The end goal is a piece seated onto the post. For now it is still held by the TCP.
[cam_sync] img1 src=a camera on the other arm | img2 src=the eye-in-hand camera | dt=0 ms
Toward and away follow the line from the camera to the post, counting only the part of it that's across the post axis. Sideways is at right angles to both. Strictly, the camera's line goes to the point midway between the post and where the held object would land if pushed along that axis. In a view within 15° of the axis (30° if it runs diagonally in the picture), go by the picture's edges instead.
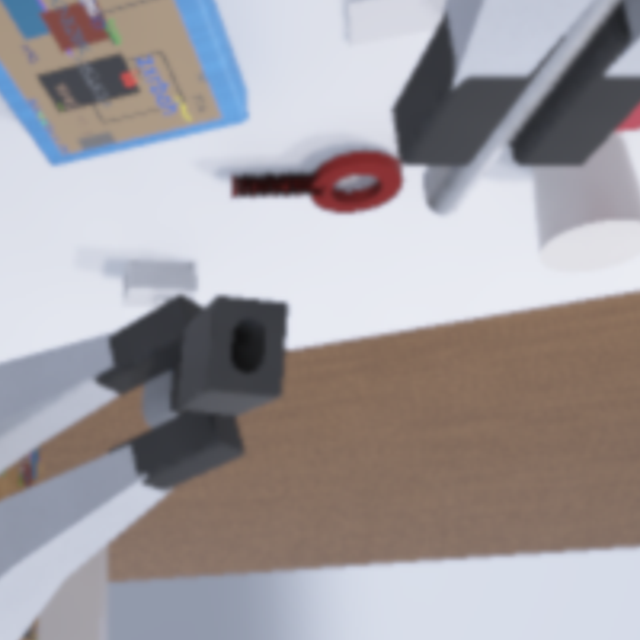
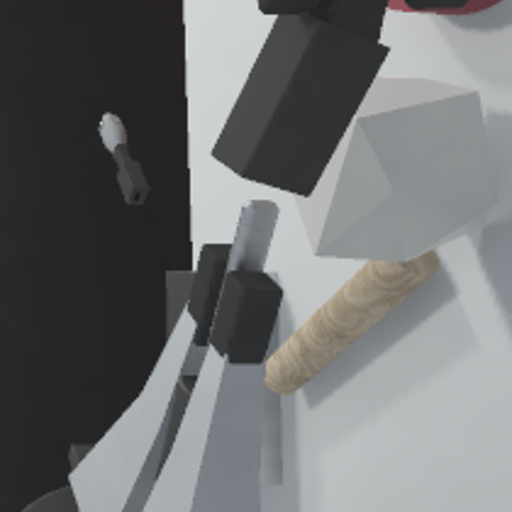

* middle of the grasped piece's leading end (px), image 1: (248,345)
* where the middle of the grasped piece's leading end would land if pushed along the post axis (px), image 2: (239,249)
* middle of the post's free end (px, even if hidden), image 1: (437,195)
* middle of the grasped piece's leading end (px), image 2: (258,176)

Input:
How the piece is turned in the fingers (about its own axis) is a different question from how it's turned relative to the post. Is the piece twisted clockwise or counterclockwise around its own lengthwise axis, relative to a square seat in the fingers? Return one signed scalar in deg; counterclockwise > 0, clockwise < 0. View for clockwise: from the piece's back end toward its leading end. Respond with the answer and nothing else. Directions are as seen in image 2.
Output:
14.6
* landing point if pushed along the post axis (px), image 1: (270,303)
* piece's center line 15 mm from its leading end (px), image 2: (303,88)

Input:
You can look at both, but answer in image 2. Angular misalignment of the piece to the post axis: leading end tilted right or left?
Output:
left

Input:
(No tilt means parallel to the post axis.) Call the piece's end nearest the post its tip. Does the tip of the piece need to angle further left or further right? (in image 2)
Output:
Further right

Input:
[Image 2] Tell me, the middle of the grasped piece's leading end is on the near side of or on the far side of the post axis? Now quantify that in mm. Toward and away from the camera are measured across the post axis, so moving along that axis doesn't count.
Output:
28 mm to the near side

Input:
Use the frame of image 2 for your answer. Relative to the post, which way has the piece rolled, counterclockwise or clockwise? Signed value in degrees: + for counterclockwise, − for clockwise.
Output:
6.0

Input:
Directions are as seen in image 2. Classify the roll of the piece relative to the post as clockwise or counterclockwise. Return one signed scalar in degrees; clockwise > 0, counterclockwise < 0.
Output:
-6.0
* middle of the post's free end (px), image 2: (262,201)
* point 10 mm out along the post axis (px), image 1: (408,234)
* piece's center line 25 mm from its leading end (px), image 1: (213,371)

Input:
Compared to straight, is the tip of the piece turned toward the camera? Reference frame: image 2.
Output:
Yes

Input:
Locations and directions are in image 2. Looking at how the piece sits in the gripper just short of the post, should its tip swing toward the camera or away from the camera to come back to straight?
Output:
Its tip should swing 7.1° away from the camera.
